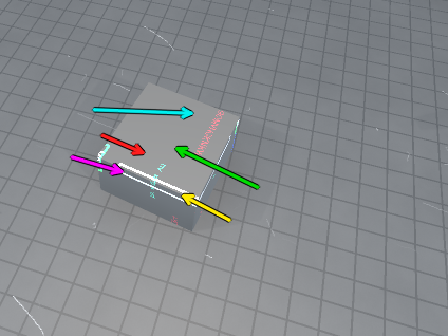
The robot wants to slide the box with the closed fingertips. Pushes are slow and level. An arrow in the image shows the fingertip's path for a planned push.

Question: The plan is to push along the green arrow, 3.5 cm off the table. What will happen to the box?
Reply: It slides along with almost no turn.
